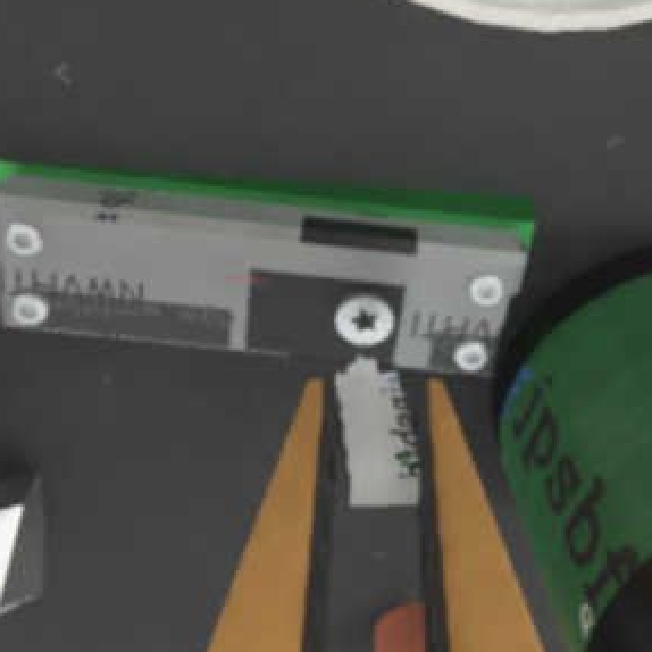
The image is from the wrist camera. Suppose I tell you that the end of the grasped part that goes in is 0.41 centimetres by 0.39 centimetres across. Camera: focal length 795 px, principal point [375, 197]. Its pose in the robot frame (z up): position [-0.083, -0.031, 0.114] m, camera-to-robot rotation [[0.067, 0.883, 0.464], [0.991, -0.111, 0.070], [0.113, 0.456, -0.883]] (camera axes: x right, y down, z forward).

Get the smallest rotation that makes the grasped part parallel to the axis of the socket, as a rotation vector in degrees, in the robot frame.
[7, 4, 1]

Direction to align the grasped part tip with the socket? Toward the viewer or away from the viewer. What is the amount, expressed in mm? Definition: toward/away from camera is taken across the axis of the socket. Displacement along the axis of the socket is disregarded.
Toward, 2.6 mm

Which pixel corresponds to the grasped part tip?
[362, 366]

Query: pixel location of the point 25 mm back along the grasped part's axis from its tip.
[384, 489]

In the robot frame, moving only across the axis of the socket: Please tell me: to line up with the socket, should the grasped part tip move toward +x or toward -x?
-x

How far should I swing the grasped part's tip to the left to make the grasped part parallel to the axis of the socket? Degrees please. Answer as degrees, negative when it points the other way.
-6.7

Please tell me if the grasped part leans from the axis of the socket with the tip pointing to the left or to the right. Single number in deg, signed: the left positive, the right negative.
6.7

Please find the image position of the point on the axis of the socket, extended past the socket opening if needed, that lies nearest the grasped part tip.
[364, 351]

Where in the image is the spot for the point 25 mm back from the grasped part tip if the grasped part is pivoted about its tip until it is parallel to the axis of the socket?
[358, 503]

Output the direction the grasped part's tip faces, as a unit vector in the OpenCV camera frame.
[-0.12, -0.37, 0.92]

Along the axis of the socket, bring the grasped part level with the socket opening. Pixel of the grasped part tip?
[362, 335]

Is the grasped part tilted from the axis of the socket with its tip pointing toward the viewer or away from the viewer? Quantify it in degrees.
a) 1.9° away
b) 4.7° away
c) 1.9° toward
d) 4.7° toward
b

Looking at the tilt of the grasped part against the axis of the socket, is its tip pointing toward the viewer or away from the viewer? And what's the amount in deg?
Away, 4.7°

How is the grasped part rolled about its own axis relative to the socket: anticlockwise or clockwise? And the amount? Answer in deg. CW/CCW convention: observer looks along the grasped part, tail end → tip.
Anticlockwise, 2.5°

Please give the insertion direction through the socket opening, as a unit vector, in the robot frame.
[0.02, 0.11, -0.99]
